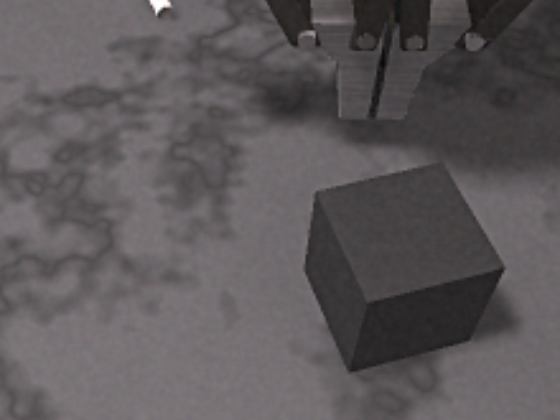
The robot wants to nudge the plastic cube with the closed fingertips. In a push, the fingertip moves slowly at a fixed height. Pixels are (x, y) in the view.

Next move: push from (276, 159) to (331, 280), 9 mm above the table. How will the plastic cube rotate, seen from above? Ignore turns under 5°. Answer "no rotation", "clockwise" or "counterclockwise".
counterclockwise
